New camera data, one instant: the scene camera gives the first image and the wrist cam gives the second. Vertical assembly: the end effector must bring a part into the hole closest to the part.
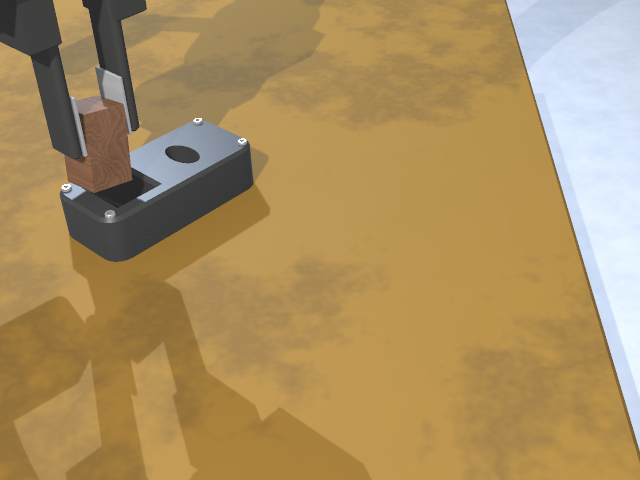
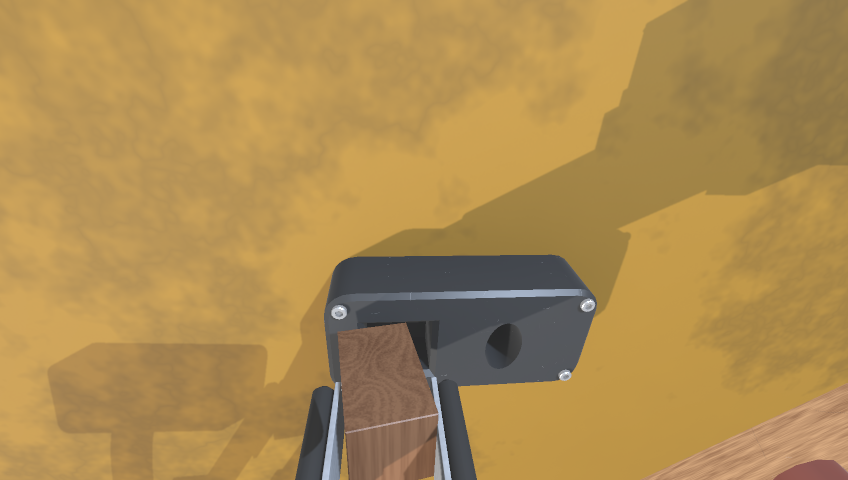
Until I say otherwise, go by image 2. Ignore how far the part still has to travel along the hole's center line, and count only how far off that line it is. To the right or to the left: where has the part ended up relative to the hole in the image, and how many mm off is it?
To the left, 8.5 mm

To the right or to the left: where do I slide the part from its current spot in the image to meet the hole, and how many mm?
To the right, 8.5 mm

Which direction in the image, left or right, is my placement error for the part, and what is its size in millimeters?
Left, 8.5 mm

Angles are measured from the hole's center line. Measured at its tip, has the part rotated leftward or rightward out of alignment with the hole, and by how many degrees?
Leftward, 9°

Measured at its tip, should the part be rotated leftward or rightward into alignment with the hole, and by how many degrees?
Rightward, 9°

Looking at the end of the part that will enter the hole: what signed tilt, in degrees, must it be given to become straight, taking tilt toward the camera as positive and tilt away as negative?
6°

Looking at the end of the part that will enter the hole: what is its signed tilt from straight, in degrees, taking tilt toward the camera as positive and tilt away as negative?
-6°

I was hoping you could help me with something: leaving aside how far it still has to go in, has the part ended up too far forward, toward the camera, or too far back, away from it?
forward
